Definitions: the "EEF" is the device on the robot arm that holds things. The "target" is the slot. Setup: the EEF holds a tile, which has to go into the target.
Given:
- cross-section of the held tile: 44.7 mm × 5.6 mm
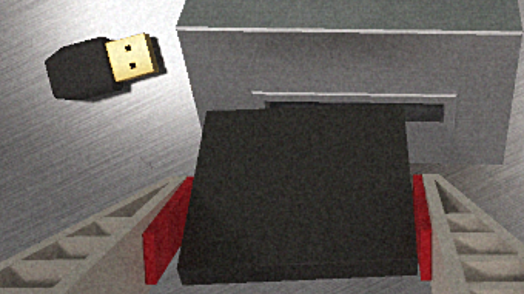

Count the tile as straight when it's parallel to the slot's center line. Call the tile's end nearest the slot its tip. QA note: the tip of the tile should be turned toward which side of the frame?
Right

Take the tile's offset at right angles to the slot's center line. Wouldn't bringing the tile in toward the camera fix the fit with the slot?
No

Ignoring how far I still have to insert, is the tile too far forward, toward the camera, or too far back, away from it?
It's too far forward.

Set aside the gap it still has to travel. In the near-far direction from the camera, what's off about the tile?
It's too near the camera.

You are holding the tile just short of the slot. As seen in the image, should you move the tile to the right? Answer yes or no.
Yes
